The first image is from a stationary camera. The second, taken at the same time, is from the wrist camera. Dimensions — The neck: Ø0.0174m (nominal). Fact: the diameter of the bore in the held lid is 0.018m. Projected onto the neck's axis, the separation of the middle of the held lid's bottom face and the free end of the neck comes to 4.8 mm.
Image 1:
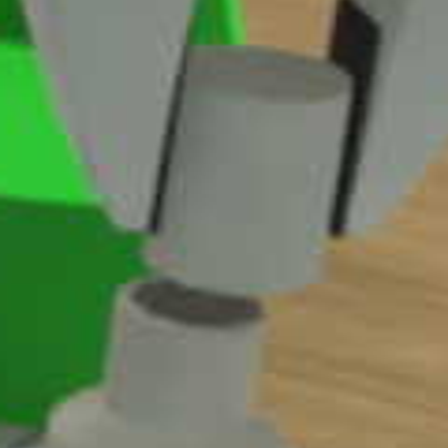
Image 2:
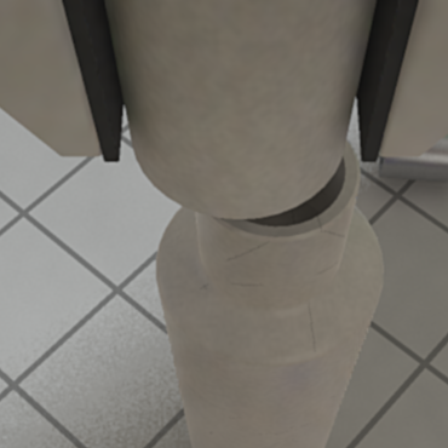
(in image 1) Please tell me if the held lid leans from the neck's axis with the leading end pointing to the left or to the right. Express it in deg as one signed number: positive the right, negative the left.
+1
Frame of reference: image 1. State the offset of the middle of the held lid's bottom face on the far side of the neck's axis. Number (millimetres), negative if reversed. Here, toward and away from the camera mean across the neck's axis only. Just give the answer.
+1.2
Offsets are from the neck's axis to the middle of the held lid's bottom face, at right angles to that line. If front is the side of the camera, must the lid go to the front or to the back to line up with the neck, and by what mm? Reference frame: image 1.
To the front, 1.2 mm.
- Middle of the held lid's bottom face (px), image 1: [230, 263]
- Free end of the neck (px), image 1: [192, 302]
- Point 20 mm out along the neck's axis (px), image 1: [219, 135]
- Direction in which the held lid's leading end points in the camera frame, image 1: [-0.07, 0.85, 0.52]
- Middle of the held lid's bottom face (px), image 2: [238, 132]
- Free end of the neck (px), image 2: [276, 168]
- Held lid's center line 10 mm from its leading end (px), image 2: [239, 38]
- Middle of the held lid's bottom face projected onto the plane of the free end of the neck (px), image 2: [238, 167]
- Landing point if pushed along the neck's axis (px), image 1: [224, 302]
